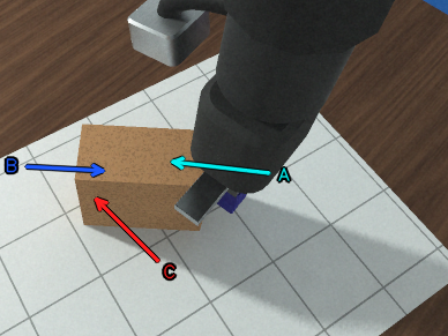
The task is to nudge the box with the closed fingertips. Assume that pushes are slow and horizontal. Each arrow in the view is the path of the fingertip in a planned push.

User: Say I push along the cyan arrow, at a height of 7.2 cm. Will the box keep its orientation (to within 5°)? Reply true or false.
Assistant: true

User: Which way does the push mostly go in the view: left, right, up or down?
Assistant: left

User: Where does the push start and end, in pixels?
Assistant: From (268, 173) to (173, 161)
